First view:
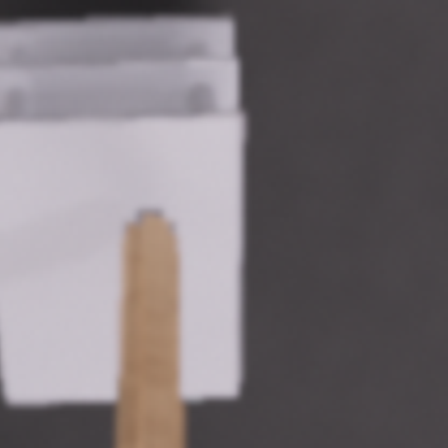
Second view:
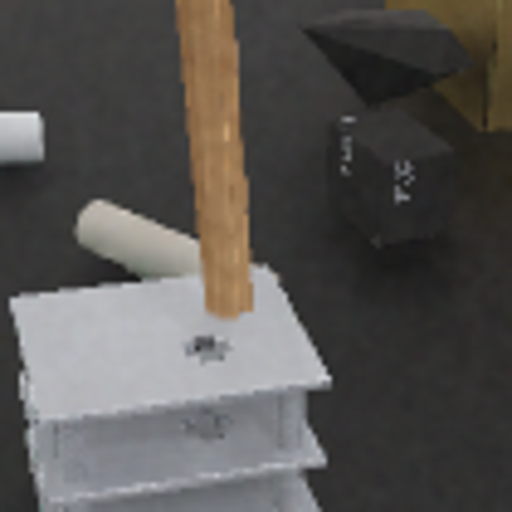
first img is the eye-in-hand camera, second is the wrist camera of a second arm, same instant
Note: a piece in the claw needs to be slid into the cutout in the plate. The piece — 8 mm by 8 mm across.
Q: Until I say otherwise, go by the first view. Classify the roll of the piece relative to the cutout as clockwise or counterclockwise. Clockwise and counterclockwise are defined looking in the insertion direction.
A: Clockwise
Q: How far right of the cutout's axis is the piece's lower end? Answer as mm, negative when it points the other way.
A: 0
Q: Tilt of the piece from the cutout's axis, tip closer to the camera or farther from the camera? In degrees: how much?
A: Closer, 4 deg
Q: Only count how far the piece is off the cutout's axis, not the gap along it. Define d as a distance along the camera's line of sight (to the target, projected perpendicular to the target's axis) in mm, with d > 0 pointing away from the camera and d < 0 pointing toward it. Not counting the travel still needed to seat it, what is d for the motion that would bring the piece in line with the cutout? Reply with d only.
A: 4
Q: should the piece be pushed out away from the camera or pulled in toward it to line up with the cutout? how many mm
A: pushed out away from the camera, 4 mm
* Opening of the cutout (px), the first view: [149, 234]
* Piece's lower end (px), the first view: [150, 238]
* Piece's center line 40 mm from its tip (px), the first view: [148, 425]
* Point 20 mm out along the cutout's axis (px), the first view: [150, 308]
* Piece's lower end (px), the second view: [230, 307]
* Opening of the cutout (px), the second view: [207, 348]
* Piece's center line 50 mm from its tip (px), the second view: [206, 27]
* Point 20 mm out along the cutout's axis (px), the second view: [207, 248]
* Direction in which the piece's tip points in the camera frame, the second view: [0.05, 0.81, 0.58]
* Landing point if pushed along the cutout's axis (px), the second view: [229, 345]
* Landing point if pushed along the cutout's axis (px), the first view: [149, 210]
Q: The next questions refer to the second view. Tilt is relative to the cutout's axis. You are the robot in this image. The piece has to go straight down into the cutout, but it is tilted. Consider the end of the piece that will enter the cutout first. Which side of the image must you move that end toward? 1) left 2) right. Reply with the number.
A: 1
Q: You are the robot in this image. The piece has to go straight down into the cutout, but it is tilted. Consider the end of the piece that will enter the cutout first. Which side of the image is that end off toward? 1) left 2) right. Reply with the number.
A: 2
